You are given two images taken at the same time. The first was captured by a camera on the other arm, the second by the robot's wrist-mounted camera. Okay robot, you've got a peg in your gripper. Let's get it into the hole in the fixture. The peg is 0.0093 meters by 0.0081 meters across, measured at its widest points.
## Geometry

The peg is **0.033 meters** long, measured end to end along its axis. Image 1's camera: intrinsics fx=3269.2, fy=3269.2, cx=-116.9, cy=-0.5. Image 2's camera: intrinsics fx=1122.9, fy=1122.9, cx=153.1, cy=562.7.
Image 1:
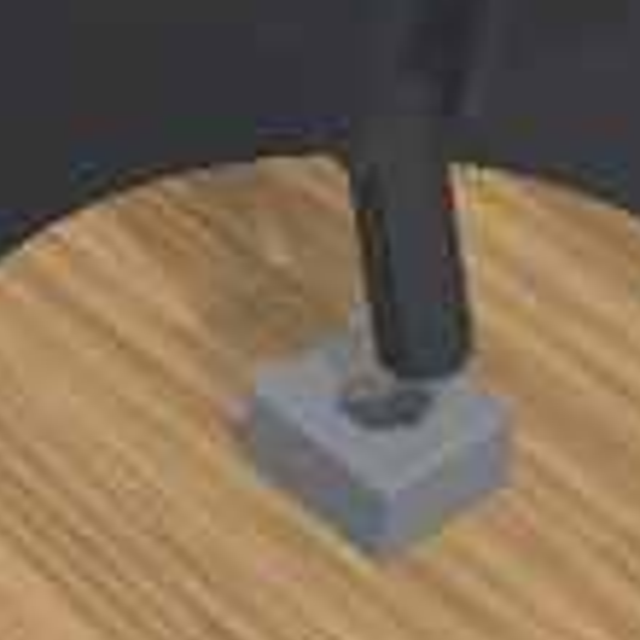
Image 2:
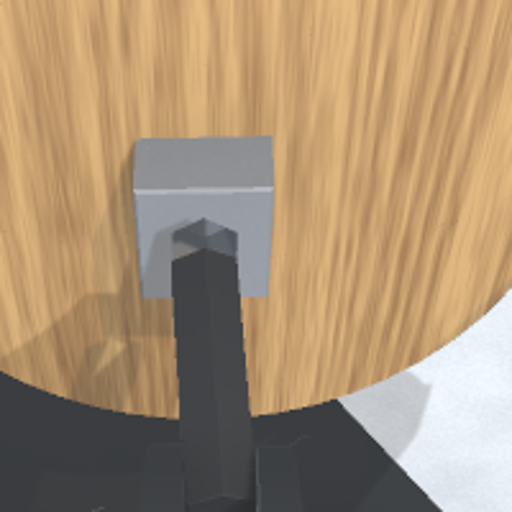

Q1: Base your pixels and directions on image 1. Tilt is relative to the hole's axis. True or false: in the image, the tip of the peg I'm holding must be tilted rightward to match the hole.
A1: False
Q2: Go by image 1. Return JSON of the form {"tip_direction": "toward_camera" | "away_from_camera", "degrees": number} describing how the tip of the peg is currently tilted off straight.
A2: {"tip_direction": "toward_camera", "degrees": 4.6}
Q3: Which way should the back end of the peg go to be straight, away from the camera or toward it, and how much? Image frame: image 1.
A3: Toward the camera, 4.6 degrees.
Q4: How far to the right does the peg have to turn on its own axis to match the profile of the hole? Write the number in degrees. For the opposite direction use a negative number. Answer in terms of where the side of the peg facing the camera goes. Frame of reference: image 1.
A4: 1.6
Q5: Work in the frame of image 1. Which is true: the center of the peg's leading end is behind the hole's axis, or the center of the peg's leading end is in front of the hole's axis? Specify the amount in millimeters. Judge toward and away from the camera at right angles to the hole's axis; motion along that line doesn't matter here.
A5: 3.5 mm in front
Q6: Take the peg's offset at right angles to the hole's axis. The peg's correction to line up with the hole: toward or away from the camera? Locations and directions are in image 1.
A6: Away
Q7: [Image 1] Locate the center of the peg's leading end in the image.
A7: (426, 356)
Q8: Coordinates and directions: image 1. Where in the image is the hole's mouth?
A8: (382, 397)
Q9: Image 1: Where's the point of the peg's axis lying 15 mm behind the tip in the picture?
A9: (407, 226)
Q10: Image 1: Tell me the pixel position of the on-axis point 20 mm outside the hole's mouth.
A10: (394, 240)
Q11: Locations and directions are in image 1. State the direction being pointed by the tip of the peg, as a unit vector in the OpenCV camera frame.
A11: [0.20, 0.85, 0.49]
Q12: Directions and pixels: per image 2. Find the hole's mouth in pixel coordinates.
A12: (204, 248)
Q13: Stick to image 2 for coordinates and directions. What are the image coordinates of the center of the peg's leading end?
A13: (203, 269)
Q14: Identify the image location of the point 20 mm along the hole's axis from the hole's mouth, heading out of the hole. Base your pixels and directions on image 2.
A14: (203, 363)
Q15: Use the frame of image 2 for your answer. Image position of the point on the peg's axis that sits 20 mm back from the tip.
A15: (214, 412)
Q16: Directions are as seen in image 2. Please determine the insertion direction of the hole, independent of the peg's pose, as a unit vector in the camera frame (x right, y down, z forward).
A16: [0.03, -0.86, 0.51]
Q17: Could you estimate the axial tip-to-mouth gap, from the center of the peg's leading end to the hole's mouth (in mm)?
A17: 9.2
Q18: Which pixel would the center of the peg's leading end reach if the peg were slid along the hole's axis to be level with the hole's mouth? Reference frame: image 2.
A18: (203, 217)
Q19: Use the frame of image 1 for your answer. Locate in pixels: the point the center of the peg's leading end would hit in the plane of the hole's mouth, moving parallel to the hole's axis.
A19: (420, 426)
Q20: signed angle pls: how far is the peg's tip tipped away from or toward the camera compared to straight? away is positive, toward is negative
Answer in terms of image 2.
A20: -11.0°
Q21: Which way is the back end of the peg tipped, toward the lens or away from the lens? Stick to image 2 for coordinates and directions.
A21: Away from the lens
